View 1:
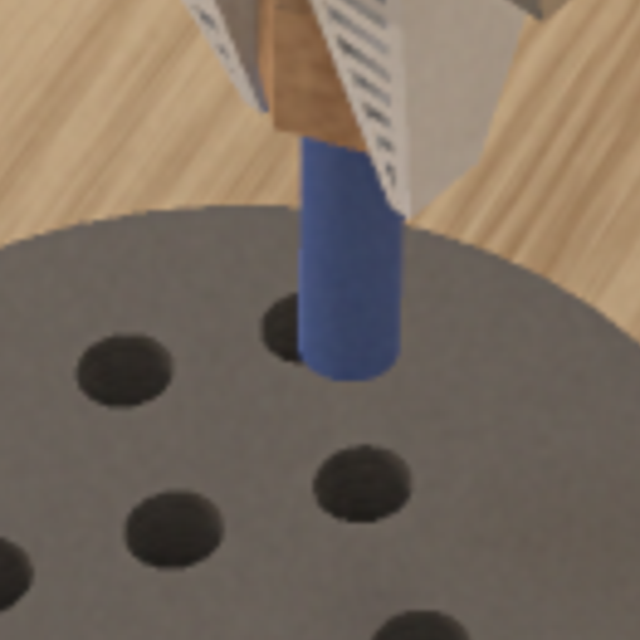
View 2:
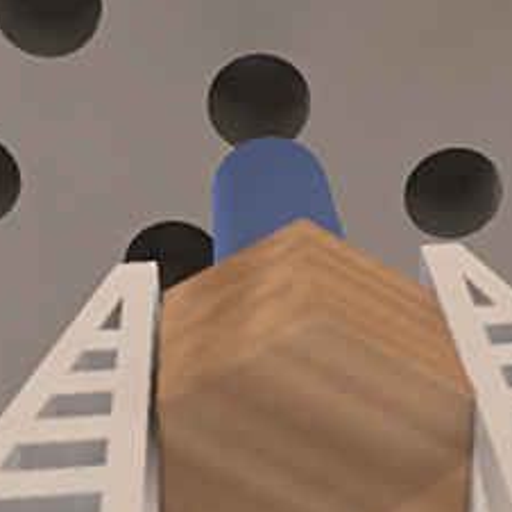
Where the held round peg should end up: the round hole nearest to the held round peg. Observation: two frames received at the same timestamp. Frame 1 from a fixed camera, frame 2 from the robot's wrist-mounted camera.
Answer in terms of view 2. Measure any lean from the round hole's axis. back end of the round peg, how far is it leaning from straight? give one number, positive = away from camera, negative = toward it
-6°
